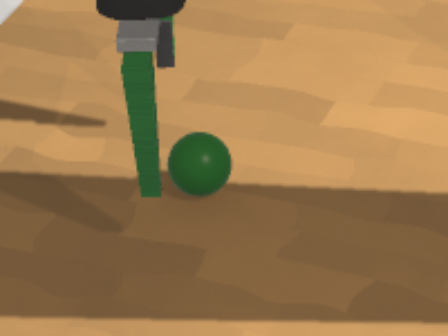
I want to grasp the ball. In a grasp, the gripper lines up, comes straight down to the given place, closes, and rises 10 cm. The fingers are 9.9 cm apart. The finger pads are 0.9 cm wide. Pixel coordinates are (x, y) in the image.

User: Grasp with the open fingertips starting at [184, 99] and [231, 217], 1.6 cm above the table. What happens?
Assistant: It's held firmly, and lifts cleanly.
